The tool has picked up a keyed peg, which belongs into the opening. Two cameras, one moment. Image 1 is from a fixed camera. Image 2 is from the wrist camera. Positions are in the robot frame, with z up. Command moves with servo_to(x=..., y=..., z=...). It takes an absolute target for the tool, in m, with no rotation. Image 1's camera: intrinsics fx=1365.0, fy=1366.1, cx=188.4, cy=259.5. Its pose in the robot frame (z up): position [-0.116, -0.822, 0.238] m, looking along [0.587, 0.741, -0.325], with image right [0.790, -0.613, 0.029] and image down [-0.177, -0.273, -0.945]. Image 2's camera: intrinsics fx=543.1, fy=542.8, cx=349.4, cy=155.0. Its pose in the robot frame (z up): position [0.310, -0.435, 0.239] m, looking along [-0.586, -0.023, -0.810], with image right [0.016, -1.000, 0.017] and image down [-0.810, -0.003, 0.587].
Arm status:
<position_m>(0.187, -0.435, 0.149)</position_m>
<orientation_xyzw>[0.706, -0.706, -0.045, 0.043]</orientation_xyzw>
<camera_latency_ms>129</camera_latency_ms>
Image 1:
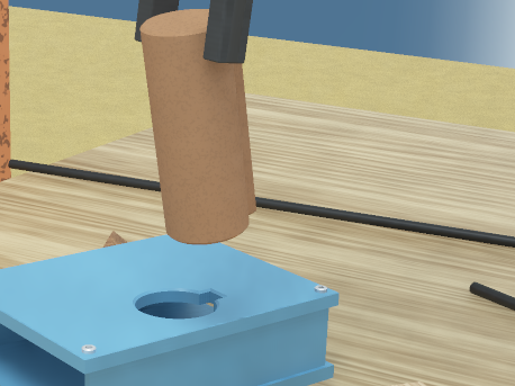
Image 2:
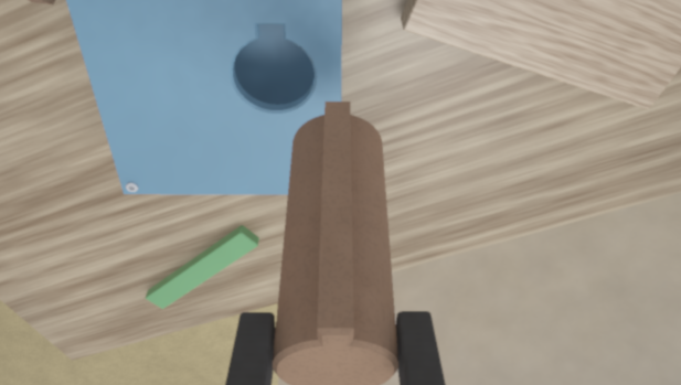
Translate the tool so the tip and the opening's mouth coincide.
servo_to(x=0.193, y=-0.409, z=0.109)
